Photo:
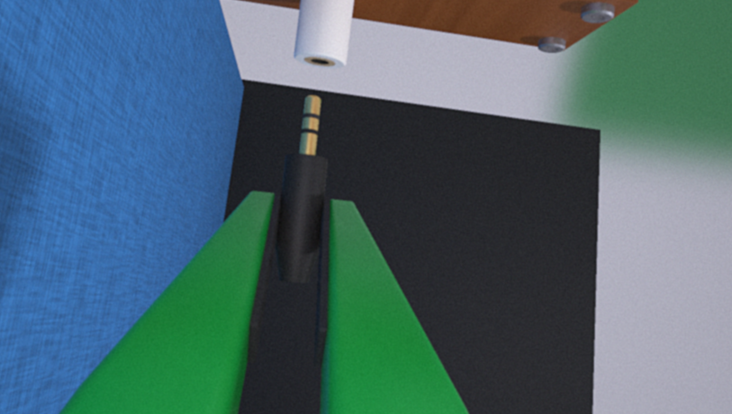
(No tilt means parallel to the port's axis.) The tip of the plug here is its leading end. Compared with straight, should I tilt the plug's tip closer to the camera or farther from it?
Closer to the camera.
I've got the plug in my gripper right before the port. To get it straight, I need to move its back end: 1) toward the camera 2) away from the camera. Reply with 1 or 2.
2
